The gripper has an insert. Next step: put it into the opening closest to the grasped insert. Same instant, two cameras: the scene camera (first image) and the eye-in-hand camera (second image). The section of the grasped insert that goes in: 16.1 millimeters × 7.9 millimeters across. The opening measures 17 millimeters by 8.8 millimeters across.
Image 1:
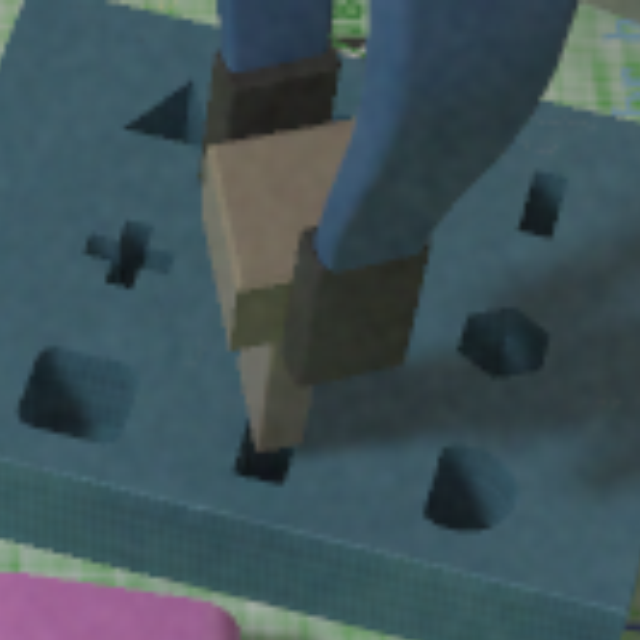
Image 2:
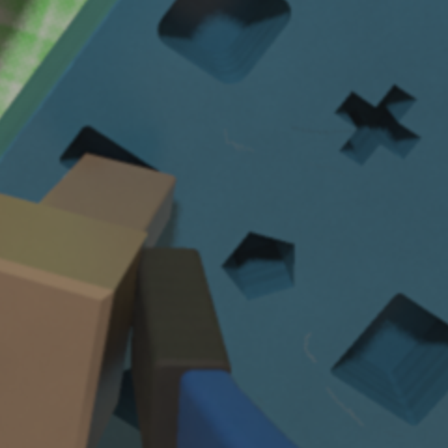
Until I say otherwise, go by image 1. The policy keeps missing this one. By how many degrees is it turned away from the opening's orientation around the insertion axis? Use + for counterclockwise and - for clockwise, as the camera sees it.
26°

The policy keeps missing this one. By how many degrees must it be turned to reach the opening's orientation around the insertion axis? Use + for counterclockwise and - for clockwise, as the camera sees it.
-26°

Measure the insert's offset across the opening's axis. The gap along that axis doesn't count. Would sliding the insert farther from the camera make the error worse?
Yes

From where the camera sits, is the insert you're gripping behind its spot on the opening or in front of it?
Behind

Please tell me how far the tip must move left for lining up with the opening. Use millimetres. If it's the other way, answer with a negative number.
-0.9

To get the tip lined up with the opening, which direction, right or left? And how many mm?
Right, 0.9 mm

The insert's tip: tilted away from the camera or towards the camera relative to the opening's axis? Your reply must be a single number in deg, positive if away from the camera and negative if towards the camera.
19

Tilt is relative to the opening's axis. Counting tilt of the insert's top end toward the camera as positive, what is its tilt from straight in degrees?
19°

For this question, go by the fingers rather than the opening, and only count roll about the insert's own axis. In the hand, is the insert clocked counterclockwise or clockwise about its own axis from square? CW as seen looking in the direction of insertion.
Clockwise

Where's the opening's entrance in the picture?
(269, 441)

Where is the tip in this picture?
(270, 402)

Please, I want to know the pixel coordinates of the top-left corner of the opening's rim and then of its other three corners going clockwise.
(256, 397), (307, 409), (283, 486), (231, 473)

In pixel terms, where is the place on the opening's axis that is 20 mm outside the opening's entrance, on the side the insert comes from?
(284, 358)

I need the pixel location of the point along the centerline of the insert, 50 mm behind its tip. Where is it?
(290, 267)

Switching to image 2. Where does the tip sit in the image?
(126, 187)

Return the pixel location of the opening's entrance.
(110, 168)

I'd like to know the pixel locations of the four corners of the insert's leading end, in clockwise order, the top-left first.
(84, 153), (177, 176), (168, 221), (76, 197)

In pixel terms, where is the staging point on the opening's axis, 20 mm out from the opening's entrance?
(119, 222)

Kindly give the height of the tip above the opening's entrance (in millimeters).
7.3 mm

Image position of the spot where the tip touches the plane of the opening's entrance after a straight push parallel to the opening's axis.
(122, 168)

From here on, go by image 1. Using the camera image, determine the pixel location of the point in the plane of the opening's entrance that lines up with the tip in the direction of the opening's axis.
(265, 432)

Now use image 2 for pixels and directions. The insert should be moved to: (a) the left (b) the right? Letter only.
a

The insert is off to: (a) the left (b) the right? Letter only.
b
